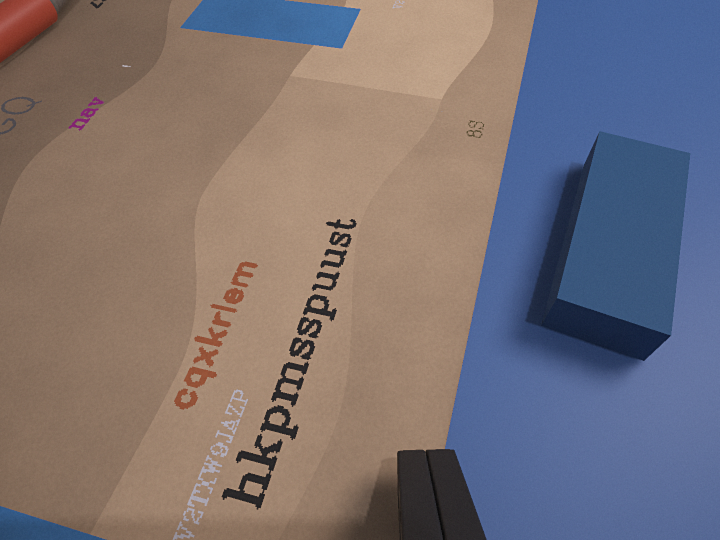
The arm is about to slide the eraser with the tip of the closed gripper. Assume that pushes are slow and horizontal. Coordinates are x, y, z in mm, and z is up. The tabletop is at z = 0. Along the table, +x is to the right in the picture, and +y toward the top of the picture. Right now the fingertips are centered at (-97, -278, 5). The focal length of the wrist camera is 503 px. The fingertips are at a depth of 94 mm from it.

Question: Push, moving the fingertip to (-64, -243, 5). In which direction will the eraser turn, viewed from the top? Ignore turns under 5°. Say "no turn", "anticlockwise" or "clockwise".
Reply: no turn

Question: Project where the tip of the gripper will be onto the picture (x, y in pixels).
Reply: (562, 302)
